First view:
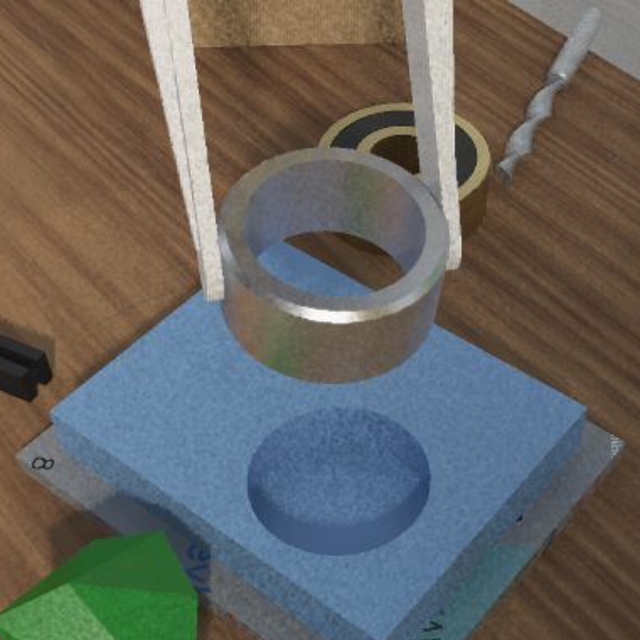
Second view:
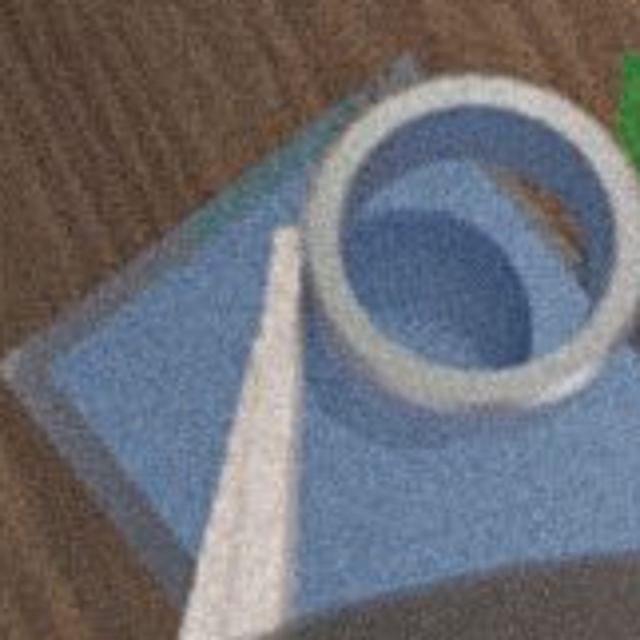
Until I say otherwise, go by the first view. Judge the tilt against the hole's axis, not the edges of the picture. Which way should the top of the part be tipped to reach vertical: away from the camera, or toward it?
away
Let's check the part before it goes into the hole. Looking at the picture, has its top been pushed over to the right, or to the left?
Right
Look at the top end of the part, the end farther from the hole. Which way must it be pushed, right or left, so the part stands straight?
Left
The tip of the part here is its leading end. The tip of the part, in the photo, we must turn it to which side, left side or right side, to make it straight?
right
